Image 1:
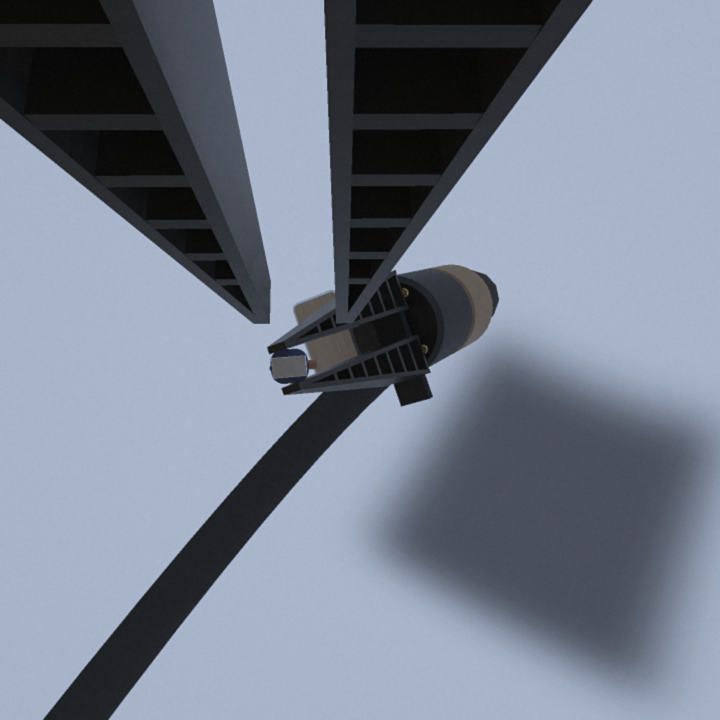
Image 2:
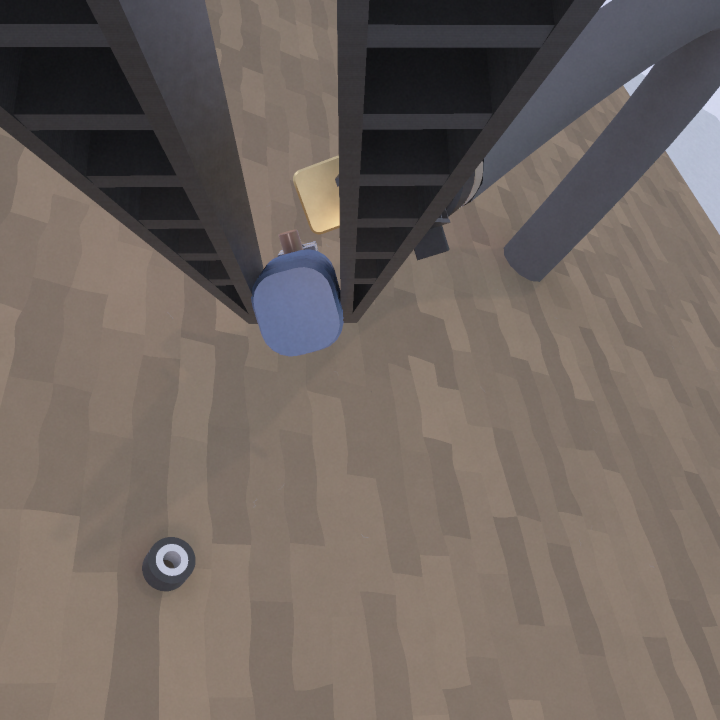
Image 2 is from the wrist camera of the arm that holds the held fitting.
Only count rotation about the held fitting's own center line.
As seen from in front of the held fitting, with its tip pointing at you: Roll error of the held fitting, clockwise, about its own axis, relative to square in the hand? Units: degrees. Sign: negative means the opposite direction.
15
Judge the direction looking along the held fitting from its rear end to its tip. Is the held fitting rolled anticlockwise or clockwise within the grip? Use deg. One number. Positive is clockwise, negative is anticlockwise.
-15
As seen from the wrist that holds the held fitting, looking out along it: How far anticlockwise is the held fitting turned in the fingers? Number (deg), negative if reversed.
15
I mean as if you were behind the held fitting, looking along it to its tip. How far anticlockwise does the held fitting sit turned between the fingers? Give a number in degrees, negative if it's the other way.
15
